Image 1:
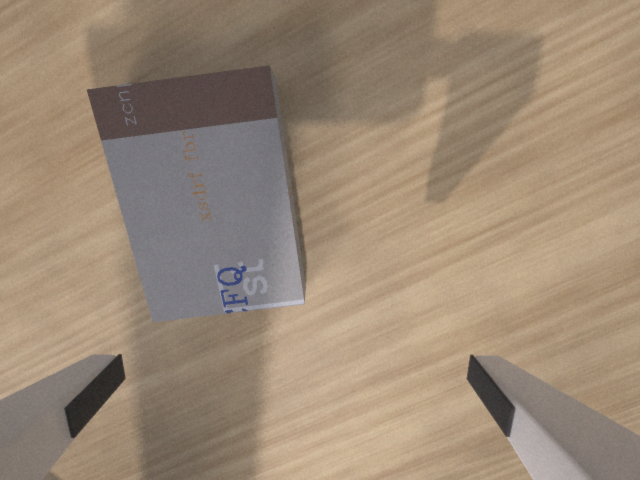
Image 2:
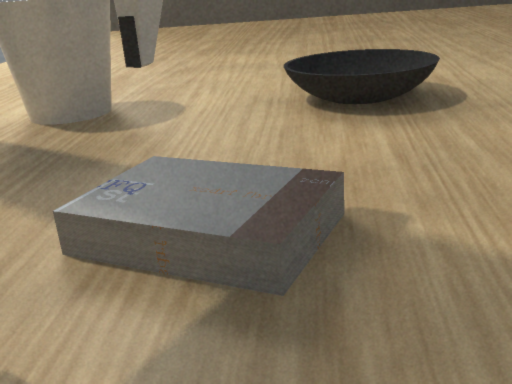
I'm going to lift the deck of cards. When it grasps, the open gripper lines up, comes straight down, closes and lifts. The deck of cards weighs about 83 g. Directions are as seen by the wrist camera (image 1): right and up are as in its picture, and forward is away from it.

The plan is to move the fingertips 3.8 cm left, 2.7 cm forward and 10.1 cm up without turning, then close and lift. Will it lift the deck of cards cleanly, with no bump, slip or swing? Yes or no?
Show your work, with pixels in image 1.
Open fingertips: [66, 57] and [331, 62]
Their height above the table: 0.9 cm
Way in: clear.
The fingers overlap it by 0.9 cm from their tips.
They only catch its edge, so the first finger pushes it aside.
Answer: No

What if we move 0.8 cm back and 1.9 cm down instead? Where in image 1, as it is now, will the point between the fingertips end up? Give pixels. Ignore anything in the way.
[295, 452]

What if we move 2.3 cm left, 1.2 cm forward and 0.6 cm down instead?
[226, 370]
